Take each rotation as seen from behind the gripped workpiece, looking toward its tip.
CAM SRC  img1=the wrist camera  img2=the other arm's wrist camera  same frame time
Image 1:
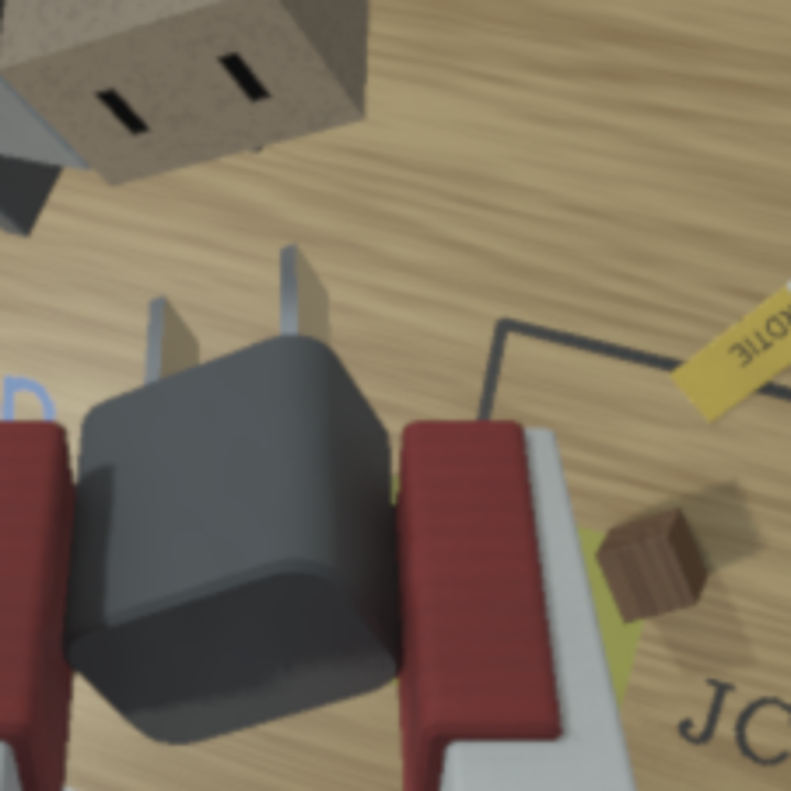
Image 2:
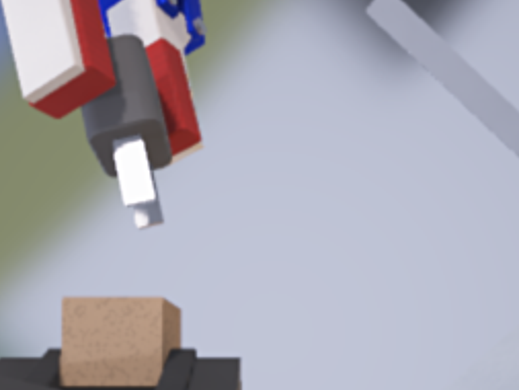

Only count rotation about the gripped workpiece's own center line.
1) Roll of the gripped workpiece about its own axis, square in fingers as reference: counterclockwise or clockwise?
counterclockwise

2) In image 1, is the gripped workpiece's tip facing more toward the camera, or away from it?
away

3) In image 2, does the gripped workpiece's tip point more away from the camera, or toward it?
toward
